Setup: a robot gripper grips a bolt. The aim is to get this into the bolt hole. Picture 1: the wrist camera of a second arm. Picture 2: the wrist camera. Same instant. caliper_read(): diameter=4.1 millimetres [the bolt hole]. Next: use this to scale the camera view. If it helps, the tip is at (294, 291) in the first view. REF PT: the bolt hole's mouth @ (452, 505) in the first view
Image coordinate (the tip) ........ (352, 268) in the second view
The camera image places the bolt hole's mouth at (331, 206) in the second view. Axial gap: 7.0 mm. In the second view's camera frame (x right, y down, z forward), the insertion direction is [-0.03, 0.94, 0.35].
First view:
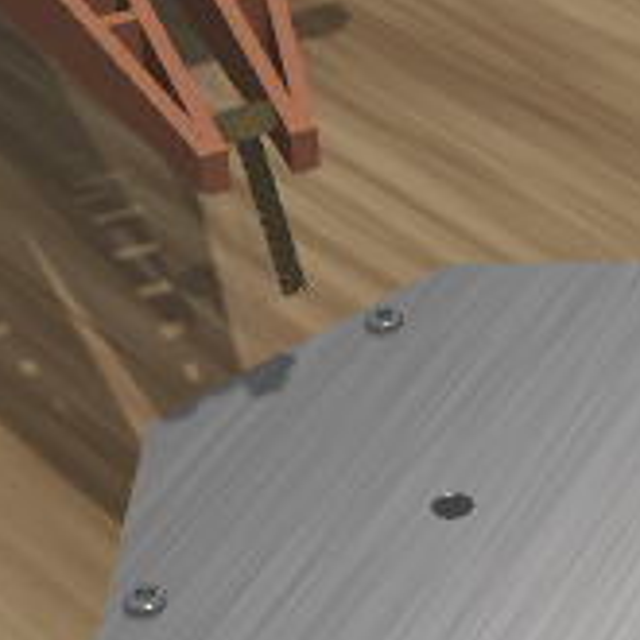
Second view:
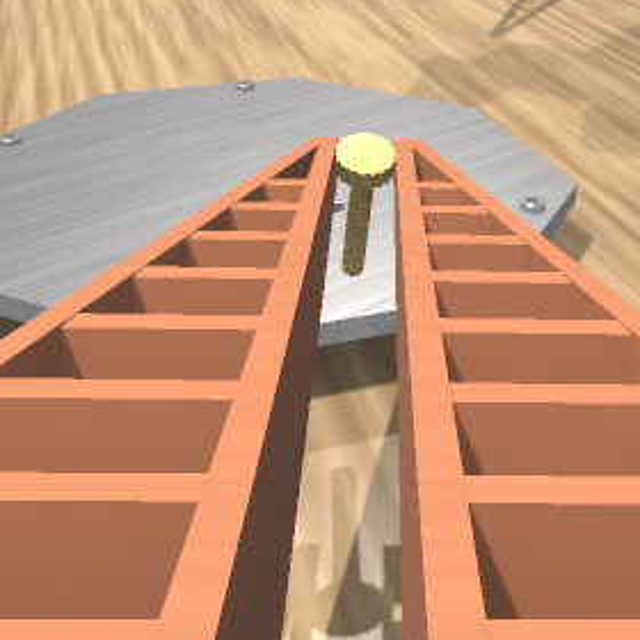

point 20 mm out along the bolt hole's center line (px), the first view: (439, 343)
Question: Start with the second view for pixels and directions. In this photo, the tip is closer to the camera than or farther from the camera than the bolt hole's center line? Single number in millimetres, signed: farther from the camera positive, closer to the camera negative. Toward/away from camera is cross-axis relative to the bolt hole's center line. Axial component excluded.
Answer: -34.4
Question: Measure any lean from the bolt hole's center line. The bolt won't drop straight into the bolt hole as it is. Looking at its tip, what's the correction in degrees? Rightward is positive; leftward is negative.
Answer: +4°
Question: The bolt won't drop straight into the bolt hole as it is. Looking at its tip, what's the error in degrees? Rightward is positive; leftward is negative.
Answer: -4°
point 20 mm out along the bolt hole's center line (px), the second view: (332, 89)
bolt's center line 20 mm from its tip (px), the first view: (240, 114)
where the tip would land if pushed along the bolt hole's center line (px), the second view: (351, 315)
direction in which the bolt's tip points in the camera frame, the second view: [-0.12, 0.74, 0.66]
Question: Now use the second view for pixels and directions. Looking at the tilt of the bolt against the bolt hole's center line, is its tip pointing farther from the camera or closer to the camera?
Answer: farther
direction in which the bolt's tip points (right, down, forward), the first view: [0.24, 0.88, 0.40]
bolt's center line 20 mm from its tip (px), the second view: (365, 155)
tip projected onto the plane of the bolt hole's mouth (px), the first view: (301, 344)
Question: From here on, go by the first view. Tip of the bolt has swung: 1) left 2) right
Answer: 2
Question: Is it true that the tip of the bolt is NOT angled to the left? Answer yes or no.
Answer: yes
